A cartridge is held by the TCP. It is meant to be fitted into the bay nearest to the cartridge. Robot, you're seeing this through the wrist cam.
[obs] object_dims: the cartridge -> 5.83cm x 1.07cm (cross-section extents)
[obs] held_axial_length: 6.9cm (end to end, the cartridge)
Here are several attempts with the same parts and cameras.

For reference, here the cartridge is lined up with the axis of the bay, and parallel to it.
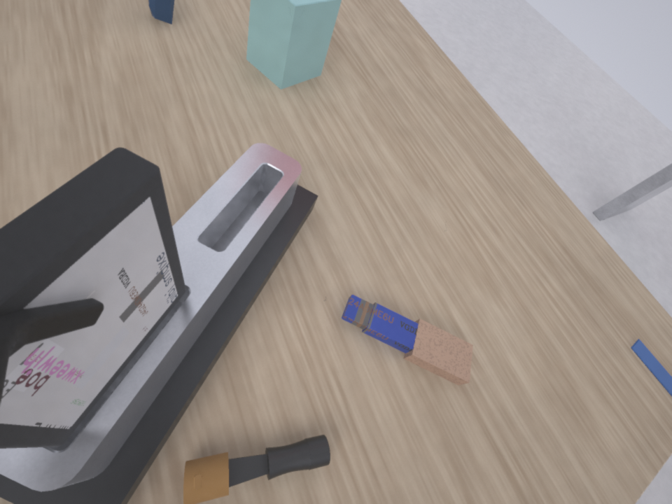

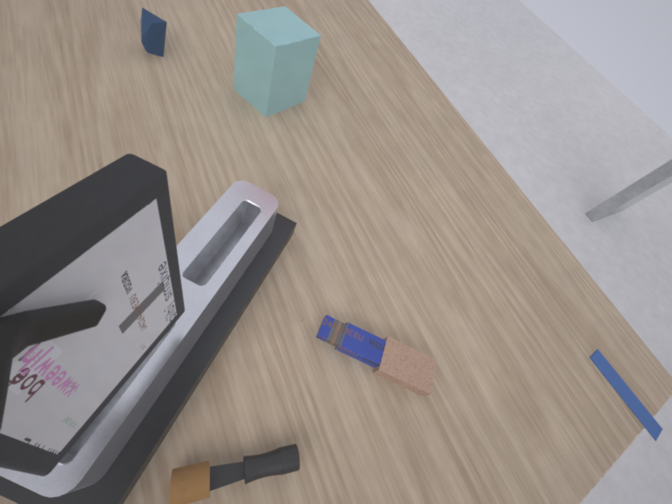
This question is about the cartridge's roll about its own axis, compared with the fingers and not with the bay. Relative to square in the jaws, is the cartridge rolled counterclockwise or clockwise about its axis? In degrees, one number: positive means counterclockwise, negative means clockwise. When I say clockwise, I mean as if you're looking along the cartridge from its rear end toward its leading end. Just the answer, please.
0
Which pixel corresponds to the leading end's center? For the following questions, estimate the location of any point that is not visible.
[115, 371]
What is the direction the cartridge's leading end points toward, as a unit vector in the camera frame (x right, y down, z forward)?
[-0.29, 0.61, 0.74]

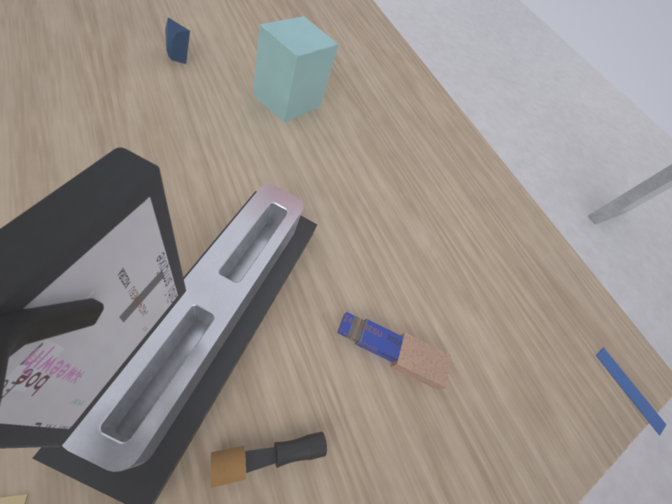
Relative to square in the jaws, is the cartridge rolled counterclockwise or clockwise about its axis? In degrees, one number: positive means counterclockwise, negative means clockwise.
0
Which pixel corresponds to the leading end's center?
[120, 349]
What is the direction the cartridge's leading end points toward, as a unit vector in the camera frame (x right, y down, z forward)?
[-0.30, 0.49, 0.82]

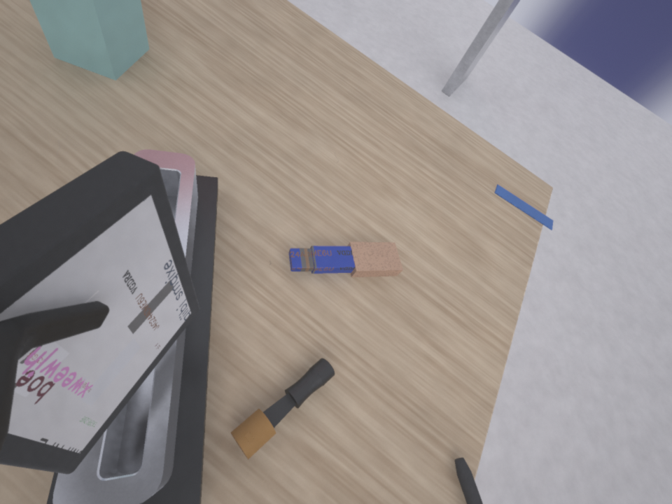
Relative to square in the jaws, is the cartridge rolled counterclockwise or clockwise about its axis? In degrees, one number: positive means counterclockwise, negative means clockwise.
0
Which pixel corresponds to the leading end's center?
[134, 370]
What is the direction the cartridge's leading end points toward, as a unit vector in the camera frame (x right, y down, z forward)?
[-0.20, 0.61, 0.77]

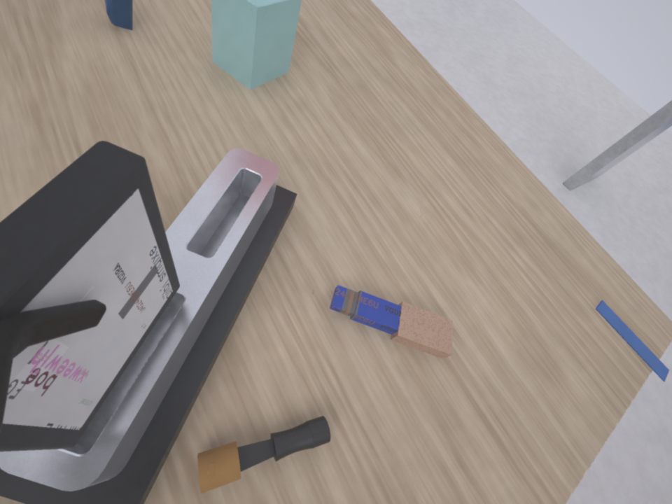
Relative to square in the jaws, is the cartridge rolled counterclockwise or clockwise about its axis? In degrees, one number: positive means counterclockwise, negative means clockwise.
6
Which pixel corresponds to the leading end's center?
[120, 349]
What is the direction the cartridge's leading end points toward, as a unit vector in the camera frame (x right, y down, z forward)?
[-0.29, 0.49, 0.82]

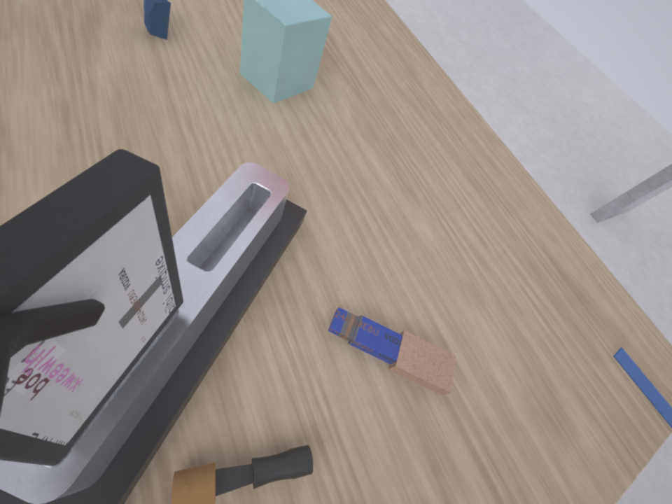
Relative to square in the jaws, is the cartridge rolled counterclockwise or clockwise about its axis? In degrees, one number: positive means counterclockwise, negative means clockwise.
2
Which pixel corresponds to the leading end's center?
[117, 363]
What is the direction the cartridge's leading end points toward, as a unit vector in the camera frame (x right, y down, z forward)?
[-0.29, 0.57, 0.77]

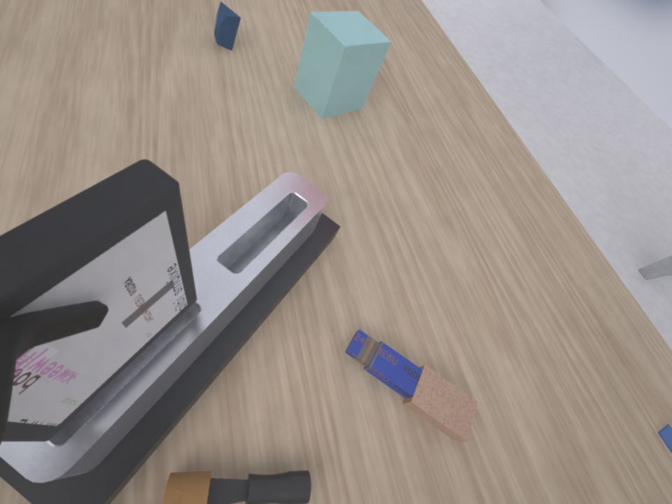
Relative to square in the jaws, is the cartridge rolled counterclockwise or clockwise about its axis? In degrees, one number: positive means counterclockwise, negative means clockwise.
-10
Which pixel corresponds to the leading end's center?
[122, 350]
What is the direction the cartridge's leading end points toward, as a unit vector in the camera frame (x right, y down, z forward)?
[-0.30, 0.49, 0.82]
